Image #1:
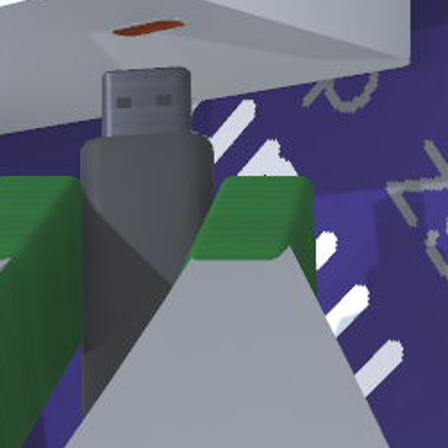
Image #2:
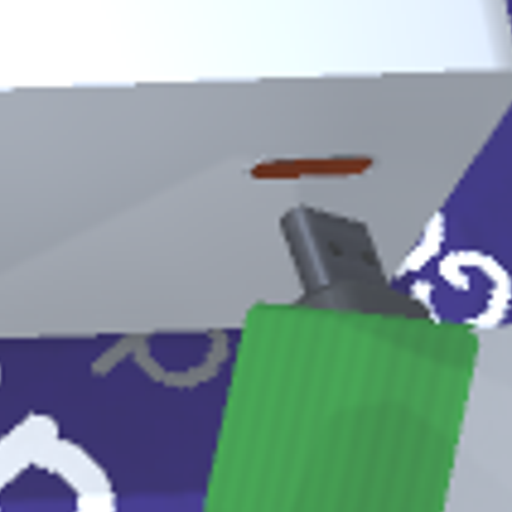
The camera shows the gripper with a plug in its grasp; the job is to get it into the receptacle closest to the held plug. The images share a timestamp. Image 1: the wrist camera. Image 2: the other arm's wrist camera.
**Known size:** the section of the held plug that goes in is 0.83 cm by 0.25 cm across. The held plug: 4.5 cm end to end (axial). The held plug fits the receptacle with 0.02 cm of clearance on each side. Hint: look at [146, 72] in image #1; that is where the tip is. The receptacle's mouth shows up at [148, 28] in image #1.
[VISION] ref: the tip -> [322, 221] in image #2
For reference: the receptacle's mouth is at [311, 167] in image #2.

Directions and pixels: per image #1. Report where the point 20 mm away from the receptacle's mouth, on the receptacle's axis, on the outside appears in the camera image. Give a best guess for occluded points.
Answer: [143, 239]
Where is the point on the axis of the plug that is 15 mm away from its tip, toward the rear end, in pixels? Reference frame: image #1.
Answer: [149, 226]
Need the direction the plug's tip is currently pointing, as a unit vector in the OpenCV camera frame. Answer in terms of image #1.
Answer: [-0.07, -0.97, 0.24]
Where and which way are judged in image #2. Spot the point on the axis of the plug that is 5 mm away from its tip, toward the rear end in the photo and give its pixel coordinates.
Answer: [345, 283]
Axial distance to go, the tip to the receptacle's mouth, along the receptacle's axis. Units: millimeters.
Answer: 4.3 mm
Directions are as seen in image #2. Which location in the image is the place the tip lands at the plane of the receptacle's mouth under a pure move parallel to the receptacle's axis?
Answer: [311, 166]
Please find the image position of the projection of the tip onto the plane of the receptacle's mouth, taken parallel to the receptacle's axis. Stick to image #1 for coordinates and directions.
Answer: [147, 27]
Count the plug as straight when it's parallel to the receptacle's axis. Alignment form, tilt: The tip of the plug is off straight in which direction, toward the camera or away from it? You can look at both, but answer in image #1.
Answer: The tip is off straight by 8° away from the camera.
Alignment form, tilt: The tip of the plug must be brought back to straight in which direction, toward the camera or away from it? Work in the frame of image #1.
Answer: The tip must be brought back 8° toward the camera.
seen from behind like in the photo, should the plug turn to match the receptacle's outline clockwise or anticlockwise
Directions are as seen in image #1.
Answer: anticlockwise
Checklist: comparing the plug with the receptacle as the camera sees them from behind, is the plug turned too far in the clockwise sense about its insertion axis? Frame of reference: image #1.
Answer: Yes
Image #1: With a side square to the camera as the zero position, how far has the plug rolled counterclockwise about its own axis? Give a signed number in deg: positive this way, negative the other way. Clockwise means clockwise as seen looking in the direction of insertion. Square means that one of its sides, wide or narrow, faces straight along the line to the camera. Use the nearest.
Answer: 11
